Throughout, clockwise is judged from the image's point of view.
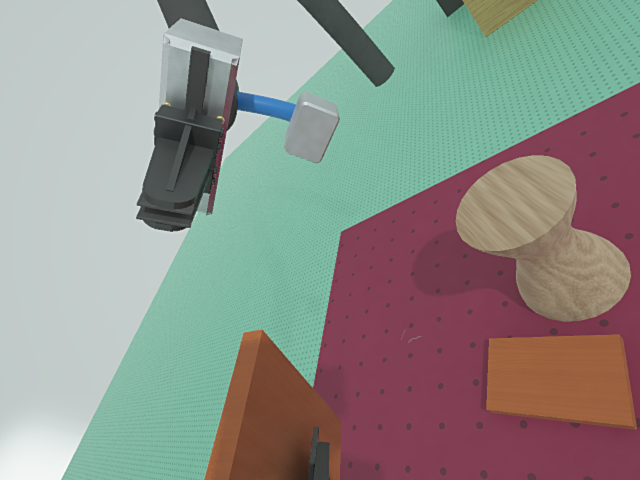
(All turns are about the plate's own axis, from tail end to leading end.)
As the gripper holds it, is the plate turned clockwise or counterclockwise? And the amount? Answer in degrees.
23° counterclockwise
